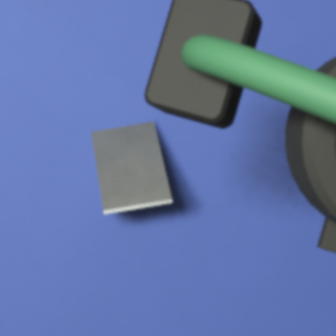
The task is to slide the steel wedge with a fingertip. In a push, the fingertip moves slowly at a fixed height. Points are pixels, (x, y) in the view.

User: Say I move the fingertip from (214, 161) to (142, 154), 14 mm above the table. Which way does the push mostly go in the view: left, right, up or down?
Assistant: left

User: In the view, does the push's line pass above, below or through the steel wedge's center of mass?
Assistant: Above it

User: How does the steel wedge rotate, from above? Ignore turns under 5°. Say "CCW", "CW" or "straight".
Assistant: CCW
